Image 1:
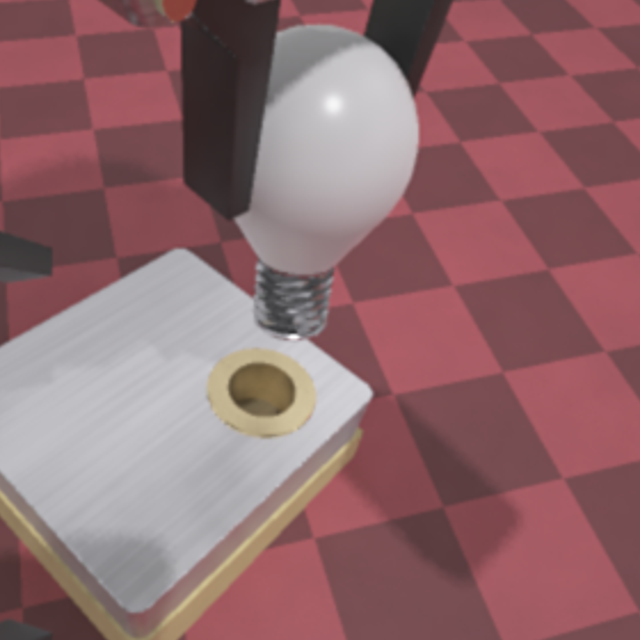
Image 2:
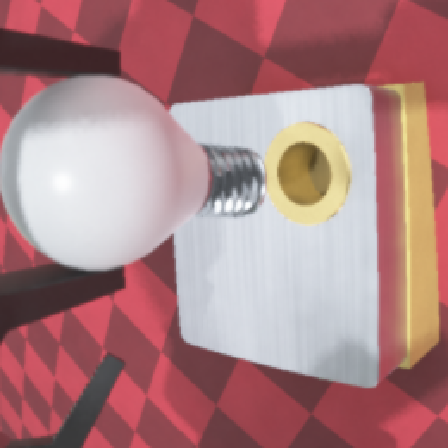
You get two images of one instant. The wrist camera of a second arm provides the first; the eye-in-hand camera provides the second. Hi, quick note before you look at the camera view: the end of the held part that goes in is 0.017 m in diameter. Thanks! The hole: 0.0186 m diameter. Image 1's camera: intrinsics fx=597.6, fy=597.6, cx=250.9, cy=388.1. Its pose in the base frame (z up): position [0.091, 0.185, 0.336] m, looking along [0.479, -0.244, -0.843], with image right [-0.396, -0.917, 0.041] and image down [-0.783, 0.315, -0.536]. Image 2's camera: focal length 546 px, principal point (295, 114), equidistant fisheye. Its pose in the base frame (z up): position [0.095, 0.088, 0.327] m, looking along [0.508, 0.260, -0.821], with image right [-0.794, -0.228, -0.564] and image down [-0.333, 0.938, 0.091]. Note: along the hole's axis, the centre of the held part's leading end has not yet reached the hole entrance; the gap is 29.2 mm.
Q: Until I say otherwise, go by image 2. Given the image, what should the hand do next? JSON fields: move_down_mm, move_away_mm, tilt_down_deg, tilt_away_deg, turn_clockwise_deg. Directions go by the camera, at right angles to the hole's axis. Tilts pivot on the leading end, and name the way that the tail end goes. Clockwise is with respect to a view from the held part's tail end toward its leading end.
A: {"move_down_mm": -0.5, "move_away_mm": 3.1, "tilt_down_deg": 8, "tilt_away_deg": -10, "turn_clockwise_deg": 0}
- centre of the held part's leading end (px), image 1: (288, 320)
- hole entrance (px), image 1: (262, 389)
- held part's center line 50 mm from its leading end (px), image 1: (319, 81)
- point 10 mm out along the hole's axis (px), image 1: (267, 365)
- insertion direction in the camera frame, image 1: [-0.12, 0.60, 0.79]
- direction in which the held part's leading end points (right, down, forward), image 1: [-0.07, 0.75, 0.65]
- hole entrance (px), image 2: (303, 174)
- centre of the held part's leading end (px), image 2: (245, 182)
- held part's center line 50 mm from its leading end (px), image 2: (42, 167)
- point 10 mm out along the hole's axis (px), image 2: (282, 176)
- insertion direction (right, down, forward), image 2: [0.57, 0.02, 0.82]
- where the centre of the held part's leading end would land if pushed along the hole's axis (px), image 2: (312, 174)
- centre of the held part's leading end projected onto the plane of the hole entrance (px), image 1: (270, 396)
